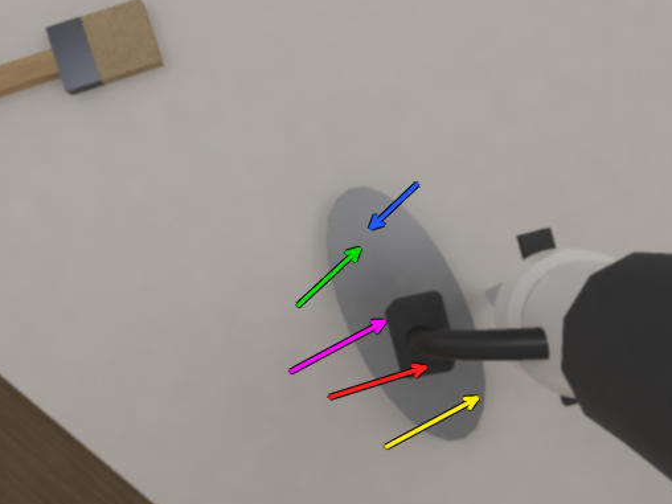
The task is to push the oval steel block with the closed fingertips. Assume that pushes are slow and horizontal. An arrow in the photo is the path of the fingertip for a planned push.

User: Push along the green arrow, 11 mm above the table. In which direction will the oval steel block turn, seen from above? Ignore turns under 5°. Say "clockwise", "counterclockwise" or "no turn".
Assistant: clockwise
